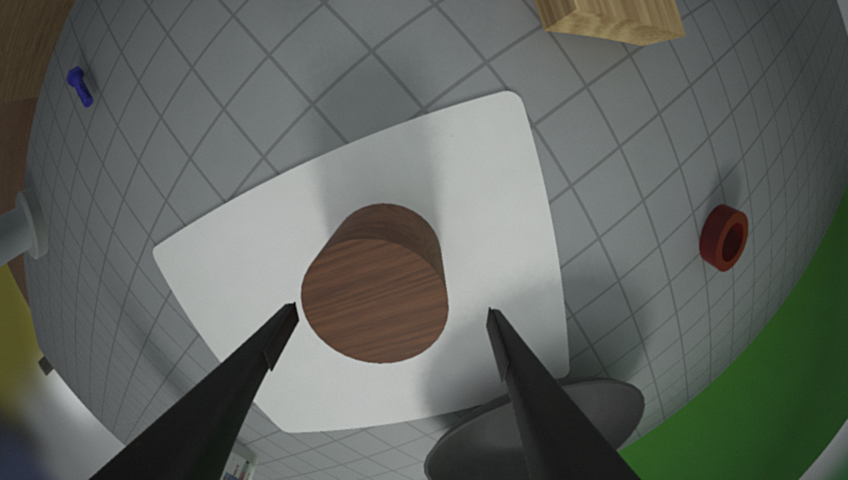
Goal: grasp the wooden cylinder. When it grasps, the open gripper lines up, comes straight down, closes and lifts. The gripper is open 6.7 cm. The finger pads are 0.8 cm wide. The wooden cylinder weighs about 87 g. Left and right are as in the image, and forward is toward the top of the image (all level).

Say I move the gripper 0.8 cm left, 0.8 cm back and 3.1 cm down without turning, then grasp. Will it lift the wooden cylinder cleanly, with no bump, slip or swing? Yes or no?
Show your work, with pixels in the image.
Open fingertips: [307, 287] and [454, 291]
Their height above the table: 3.5 cm
Way in: clear.
The fingers overlap it by 1.5 cm from their tips.
Width at the pads: 6.0 cm
Once gripped, the pads press on it head-on.
Weight: about 87 g
Center of mass: [380, 279], 0.1 cm horizontally from the middle of where it's gripped
The pads can hold that.
Answer: Yes
